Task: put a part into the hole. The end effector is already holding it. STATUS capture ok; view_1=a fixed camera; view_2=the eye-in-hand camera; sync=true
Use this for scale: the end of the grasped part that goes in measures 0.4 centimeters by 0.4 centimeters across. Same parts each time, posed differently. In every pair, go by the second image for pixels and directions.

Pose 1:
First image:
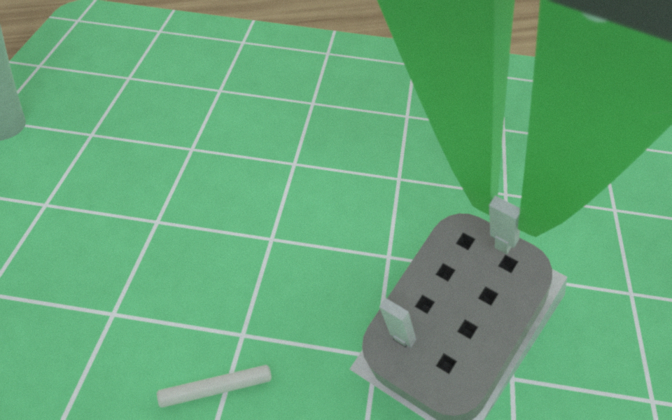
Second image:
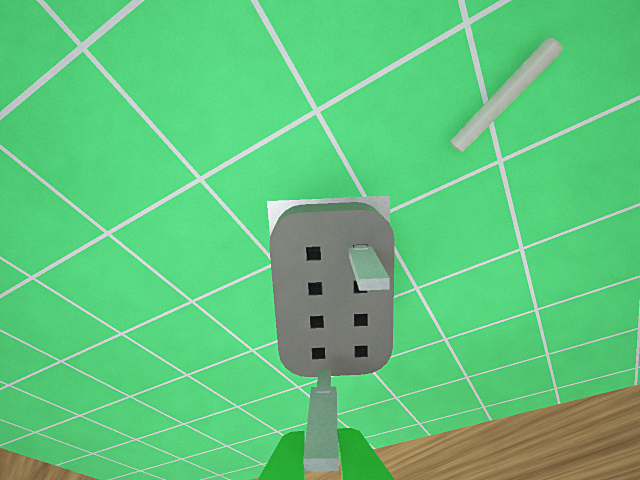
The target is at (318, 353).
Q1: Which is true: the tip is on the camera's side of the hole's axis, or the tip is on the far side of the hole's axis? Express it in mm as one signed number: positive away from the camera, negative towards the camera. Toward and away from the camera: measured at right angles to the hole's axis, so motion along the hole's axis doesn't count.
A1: 0
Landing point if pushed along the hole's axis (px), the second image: (323, 353)
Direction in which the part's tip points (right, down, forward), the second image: [0.03, -0.14, 0.99]
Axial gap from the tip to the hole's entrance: 12 mm

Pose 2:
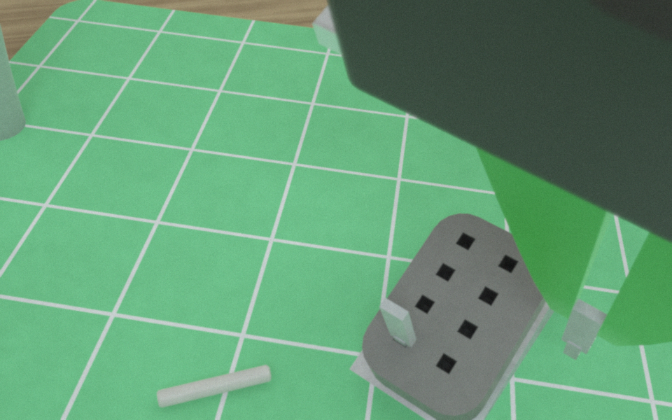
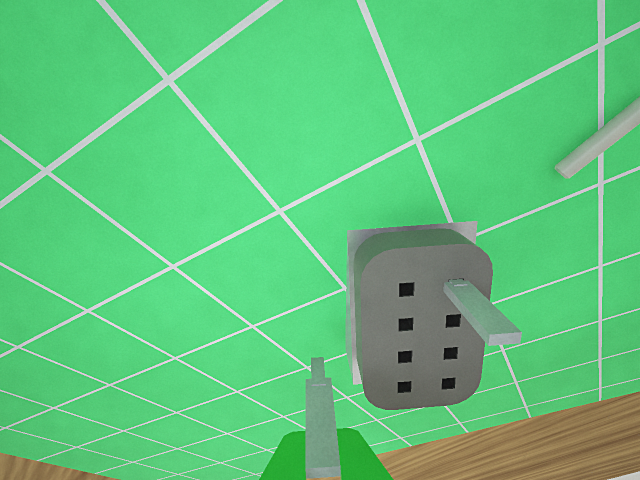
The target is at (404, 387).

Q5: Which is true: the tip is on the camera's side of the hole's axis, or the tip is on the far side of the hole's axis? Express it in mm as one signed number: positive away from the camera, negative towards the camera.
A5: -20
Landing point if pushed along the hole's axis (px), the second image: (317, 356)
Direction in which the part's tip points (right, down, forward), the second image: [-0.04, -0.32, 0.95]
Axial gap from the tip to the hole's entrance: 3 mm
